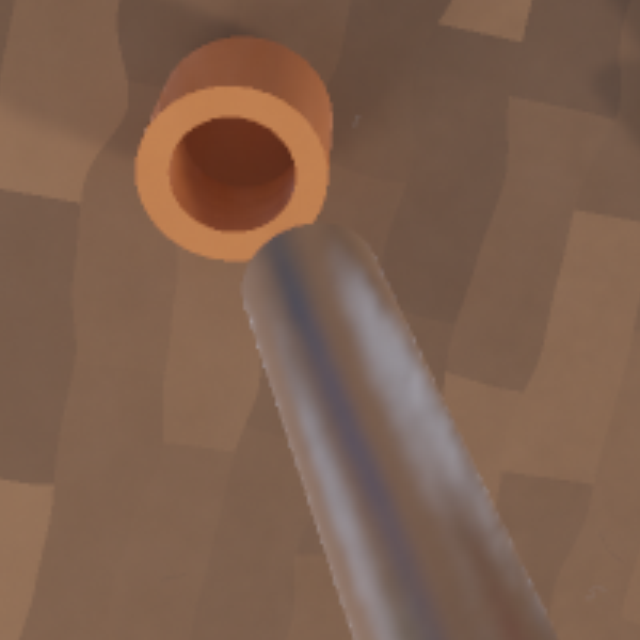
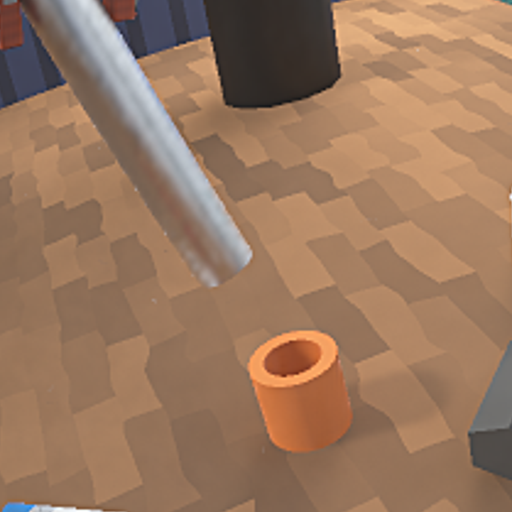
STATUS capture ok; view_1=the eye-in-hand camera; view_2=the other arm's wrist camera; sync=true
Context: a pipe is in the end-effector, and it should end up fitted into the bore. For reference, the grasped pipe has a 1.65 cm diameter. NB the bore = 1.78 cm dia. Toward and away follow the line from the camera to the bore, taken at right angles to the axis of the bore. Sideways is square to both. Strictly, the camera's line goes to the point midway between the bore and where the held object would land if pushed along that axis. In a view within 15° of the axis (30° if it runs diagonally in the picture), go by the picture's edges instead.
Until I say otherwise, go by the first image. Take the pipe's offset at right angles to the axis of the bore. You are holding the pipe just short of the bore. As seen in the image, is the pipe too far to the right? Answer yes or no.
Yes
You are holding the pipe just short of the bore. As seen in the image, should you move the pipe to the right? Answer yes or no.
No
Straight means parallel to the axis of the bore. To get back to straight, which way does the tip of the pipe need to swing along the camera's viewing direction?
Away from the camera
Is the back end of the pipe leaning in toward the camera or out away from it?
away
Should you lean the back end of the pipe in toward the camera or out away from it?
toward
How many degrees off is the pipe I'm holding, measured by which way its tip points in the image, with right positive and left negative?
-15°
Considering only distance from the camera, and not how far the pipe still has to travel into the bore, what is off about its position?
It is too close to the camera
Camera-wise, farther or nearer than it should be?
Nearer
